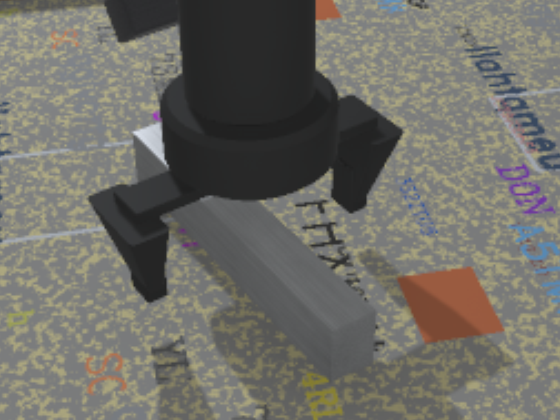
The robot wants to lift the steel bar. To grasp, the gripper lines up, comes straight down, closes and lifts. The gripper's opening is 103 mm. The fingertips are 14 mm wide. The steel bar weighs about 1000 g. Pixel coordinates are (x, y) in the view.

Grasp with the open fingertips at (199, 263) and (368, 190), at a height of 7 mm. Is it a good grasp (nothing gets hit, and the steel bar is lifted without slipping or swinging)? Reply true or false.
true
